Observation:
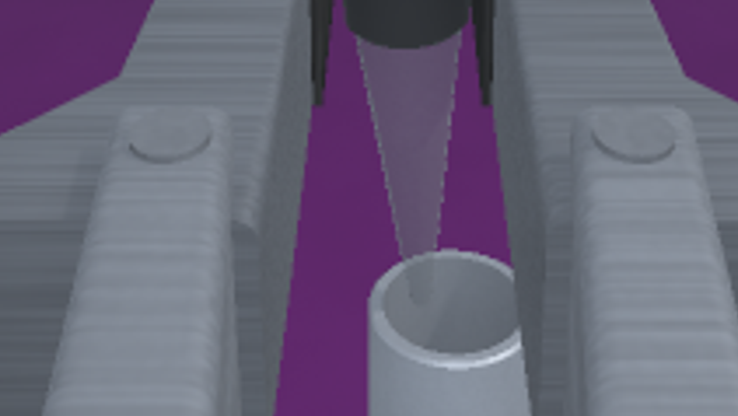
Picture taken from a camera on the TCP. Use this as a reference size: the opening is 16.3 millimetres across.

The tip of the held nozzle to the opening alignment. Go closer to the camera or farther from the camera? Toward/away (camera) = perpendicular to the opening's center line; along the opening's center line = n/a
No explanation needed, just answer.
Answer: Farther

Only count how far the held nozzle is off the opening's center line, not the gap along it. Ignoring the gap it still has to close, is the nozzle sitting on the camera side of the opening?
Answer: Yes

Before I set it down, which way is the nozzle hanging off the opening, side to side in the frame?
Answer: Left

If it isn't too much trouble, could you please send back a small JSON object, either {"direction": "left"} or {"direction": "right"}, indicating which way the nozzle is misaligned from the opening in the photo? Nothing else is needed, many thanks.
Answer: {"direction": "left"}
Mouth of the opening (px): x=453, y=302
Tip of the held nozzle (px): x=420, y=298
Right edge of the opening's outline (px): x=524, y=304
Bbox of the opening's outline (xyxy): [382, 257, 523, 354]
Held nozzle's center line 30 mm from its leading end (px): x=409, y=62
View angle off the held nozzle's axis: 52°
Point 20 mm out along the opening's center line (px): x=455, y=149
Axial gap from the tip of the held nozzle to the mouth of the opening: 1.2 mm
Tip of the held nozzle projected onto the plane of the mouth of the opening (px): x=420, y=307
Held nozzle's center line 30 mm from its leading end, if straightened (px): x=422, y=62
